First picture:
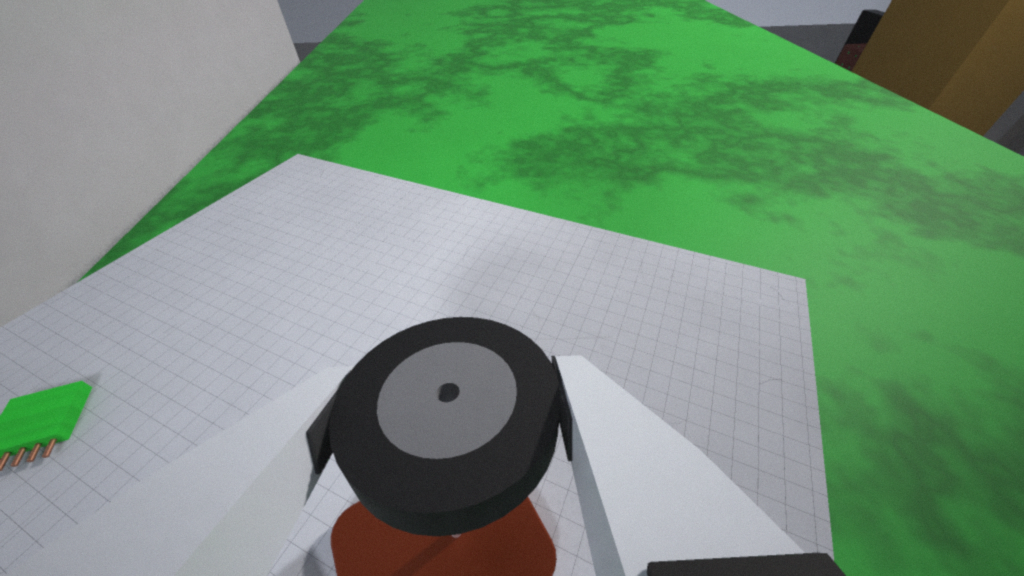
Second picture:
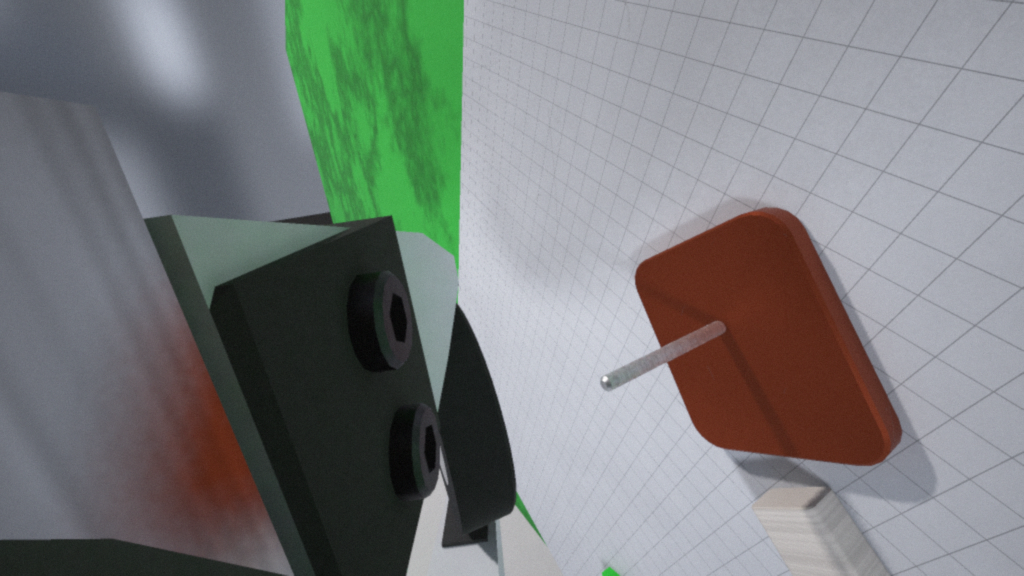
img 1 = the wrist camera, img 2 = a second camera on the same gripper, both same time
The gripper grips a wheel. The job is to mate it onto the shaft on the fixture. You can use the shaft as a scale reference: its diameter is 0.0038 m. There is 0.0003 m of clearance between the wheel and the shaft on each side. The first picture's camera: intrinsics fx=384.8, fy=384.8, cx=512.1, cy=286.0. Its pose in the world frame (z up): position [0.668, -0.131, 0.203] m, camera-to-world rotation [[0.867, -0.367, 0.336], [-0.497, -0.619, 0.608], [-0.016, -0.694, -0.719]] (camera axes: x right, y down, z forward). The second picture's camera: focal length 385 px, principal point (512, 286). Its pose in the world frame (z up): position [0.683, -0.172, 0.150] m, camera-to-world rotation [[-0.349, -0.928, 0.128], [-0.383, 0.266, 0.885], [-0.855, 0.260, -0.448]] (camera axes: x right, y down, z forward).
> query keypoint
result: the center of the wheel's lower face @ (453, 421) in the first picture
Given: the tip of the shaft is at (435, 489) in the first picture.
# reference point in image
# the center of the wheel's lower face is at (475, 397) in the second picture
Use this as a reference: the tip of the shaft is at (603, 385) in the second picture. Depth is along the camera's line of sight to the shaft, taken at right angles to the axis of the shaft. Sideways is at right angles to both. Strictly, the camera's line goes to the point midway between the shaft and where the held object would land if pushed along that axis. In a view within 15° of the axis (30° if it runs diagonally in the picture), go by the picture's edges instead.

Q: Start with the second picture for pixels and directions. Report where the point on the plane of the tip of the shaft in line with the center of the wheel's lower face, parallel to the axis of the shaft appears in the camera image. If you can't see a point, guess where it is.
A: (590, 348)
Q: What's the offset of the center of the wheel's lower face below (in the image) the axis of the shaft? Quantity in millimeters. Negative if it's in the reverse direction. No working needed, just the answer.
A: -8.8
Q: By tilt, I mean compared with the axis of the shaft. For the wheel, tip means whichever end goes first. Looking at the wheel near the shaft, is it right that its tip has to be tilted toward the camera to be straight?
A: No
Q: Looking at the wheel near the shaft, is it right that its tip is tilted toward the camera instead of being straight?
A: Yes
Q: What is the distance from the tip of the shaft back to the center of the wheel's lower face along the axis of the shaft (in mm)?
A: 30.1
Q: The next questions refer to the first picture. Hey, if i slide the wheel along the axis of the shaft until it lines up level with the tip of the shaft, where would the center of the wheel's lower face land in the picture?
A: (468, 472)
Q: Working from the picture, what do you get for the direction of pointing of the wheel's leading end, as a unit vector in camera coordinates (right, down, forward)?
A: [0.03, 0.79, 0.61]
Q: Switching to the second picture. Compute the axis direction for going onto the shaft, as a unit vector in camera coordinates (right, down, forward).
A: [0.86, -0.26, 0.45]
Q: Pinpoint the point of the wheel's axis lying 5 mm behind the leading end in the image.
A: (451, 406)
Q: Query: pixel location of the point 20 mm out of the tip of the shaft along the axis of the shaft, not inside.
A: (532, 420)
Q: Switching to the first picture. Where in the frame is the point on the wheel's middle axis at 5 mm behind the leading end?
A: (450, 406)
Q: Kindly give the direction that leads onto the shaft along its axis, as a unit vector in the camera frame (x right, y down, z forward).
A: [0.02, 0.69, 0.72]
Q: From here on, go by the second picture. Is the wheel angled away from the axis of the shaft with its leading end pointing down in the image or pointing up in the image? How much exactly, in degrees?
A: 5° down
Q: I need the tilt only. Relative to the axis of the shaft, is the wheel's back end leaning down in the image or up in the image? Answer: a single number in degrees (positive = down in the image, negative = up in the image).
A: -5
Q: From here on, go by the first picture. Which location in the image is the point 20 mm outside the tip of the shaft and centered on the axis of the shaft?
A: (420, 460)
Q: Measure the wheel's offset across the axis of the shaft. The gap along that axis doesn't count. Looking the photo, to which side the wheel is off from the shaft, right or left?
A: Right
